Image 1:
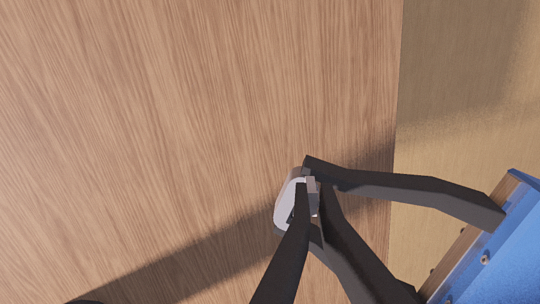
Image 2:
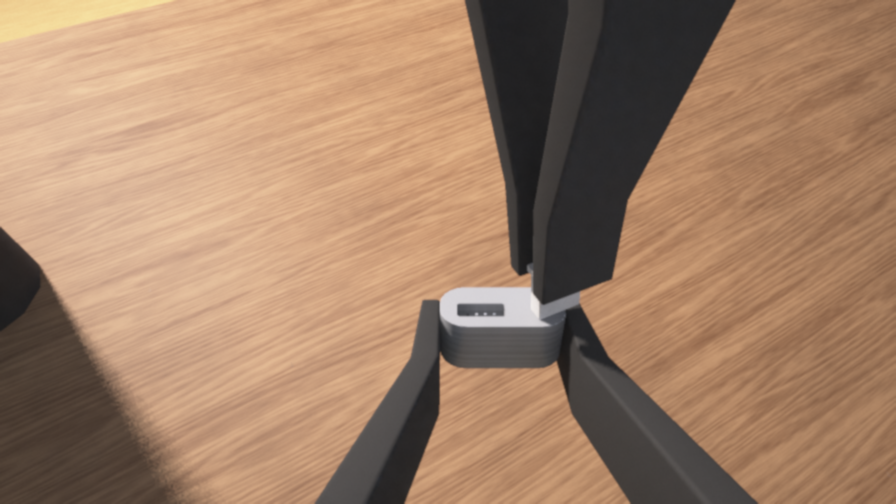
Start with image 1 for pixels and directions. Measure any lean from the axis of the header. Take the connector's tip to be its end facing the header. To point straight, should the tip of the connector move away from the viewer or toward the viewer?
away

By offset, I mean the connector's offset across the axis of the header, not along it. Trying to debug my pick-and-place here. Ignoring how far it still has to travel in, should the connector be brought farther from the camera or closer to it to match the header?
Farther

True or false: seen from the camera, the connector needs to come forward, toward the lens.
False

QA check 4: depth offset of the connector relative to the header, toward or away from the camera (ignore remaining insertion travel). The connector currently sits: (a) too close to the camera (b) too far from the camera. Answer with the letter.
a

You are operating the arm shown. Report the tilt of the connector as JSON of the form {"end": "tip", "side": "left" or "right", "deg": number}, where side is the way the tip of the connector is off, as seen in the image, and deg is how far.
{"end": "tip", "side": "left", "deg": 2.5}

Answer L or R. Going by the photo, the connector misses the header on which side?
R

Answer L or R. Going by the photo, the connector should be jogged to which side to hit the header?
L

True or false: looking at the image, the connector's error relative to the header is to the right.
True

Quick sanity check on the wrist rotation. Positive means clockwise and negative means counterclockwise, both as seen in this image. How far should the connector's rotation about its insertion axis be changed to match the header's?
22.3°
